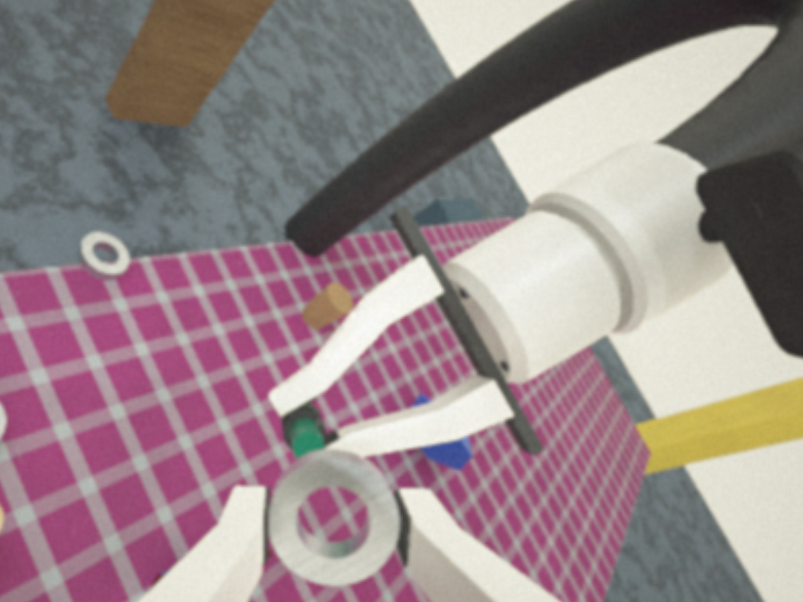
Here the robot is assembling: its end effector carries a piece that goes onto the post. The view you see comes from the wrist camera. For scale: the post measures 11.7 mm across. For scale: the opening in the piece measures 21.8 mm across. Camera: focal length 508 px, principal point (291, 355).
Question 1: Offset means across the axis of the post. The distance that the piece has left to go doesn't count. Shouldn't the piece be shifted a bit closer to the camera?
Yes
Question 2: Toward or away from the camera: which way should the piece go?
Toward the camera
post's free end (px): (308, 447)
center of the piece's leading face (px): (332, 508)
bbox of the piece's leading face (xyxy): [271, 449, 393, 566]
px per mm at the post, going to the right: 2.8
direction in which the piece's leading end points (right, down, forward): [0.06, -0.10, 0.99]
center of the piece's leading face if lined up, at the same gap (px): (313, 469)
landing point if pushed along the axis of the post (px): (324, 481)
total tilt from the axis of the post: 5°
